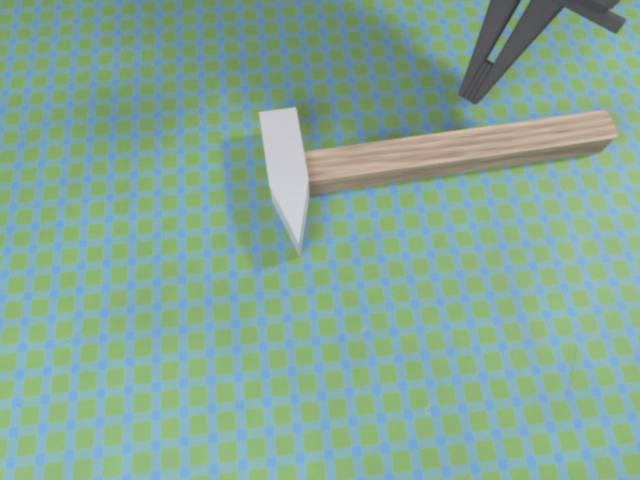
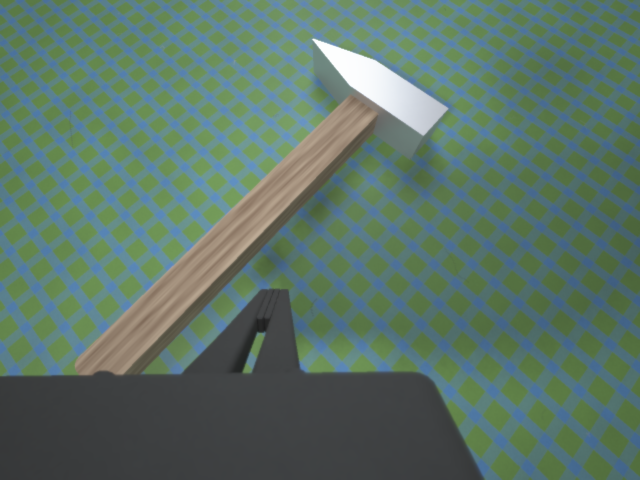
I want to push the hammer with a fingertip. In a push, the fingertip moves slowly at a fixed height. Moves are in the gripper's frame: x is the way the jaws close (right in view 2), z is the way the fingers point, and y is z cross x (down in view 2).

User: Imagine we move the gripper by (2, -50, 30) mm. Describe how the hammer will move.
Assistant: It slides, and turns clockwise by about 15° (seen from above).

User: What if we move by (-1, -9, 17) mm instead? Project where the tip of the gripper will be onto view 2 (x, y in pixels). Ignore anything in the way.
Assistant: (277, 262)
